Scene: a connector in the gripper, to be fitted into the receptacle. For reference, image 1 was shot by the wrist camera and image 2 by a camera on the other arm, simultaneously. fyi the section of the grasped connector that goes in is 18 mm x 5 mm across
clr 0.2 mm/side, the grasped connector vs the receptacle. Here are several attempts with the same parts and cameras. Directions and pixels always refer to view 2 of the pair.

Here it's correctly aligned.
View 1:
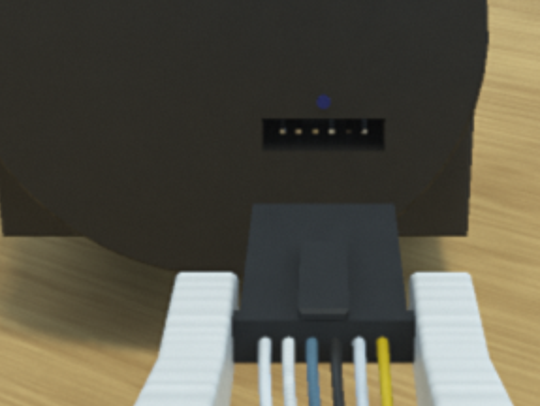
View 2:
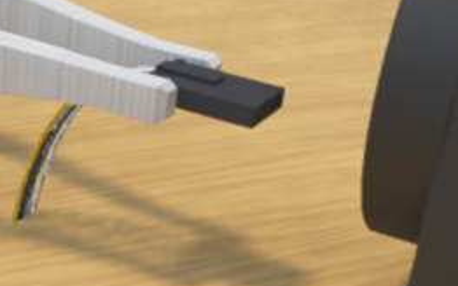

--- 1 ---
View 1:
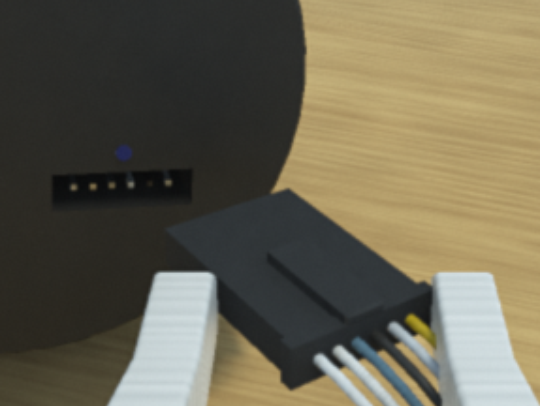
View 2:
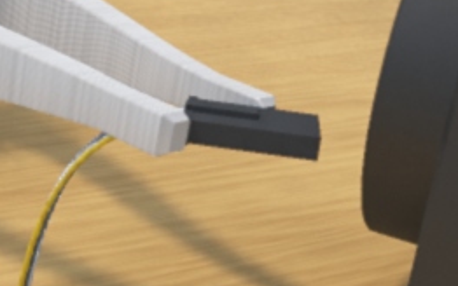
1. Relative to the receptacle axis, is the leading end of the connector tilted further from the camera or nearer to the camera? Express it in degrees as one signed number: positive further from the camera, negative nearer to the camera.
18
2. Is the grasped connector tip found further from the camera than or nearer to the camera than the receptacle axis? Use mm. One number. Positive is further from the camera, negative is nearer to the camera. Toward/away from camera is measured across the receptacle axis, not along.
-11.0
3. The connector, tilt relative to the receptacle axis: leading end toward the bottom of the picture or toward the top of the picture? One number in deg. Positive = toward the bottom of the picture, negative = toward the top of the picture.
-8
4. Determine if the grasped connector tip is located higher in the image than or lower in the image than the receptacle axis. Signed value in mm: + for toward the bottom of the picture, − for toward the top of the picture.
3.3
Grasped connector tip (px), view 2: (318, 137)
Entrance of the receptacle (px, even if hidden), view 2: (389, 140)
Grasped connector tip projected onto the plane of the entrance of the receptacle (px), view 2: (375, 153)
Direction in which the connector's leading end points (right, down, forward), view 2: [0.99, 0.14, -0.08]
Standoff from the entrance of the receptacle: 12.2 mm
